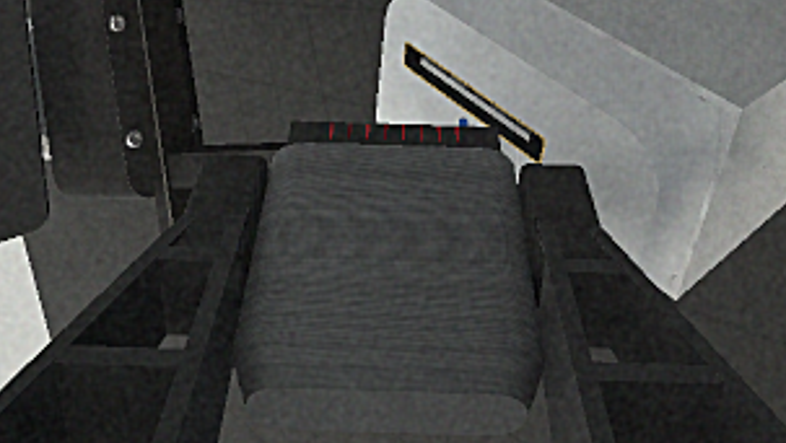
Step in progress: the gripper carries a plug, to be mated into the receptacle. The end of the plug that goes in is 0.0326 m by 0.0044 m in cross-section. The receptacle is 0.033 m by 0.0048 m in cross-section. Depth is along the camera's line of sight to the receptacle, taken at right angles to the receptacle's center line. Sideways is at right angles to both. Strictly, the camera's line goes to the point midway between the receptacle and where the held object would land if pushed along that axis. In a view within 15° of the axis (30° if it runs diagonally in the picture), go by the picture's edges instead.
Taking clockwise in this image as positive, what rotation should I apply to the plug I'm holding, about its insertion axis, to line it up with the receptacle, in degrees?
+2.7°
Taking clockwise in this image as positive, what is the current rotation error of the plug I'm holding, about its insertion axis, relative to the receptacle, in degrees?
-2.7°
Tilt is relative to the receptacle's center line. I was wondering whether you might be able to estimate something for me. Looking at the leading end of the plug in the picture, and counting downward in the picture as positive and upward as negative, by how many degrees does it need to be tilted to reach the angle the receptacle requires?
+36.2°
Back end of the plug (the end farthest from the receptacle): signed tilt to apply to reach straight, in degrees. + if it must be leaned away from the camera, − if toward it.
35.3°
